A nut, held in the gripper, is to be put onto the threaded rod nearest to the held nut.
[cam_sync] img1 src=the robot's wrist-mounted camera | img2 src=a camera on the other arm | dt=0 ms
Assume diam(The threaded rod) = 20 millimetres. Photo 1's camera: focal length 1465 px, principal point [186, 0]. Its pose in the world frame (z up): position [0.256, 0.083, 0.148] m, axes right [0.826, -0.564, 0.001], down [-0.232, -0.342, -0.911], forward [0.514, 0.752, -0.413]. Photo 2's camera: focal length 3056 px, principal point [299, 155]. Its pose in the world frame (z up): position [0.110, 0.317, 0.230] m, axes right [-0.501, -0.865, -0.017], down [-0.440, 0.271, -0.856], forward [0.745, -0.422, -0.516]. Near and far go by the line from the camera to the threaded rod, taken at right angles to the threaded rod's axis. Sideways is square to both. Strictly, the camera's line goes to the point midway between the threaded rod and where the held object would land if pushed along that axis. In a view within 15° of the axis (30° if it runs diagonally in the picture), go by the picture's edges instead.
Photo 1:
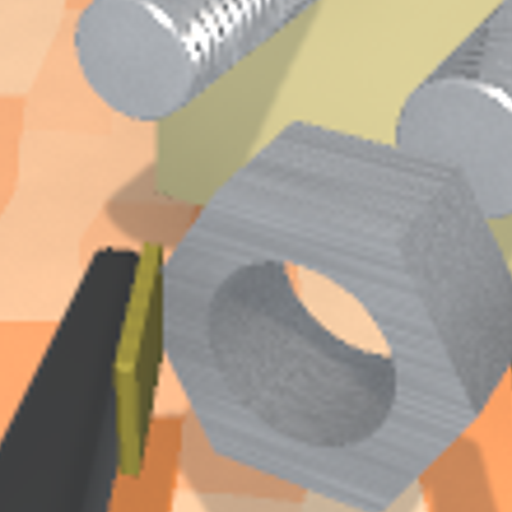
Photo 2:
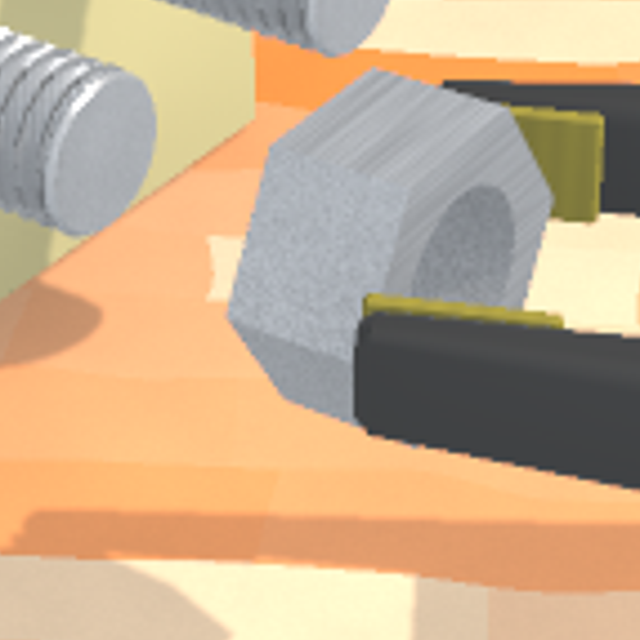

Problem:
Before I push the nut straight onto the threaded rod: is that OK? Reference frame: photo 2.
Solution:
Yes. It's lined up and straight, so guide it straight on.

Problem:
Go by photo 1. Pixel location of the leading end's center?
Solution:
[368, 271]

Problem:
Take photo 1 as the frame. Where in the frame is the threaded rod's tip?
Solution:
[466, 152]

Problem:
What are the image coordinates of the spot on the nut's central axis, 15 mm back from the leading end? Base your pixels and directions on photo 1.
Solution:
[307, 344]

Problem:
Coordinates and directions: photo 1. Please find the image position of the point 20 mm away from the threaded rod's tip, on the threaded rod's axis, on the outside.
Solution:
[401, 229]

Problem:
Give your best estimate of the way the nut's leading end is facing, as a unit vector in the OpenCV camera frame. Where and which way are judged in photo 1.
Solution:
[0.51, -0.34, 0.79]

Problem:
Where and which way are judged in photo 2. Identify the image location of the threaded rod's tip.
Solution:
[106, 155]

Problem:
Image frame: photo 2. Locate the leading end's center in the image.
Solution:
[325, 233]

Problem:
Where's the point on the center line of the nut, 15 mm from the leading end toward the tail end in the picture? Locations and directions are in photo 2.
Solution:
[445, 274]

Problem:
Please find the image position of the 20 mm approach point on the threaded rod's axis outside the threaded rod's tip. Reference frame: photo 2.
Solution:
[252, 208]

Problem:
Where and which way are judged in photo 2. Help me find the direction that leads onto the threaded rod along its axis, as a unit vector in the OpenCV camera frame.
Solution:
[-0.82, -0.29, 0.50]

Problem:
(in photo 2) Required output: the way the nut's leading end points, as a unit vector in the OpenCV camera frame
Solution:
[-0.82, -0.27, 0.50]

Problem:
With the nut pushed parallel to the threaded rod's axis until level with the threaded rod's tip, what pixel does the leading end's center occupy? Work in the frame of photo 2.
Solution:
[107, 154]

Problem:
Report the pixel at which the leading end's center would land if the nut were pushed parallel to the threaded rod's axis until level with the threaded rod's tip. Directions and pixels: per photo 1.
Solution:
[467, 152]
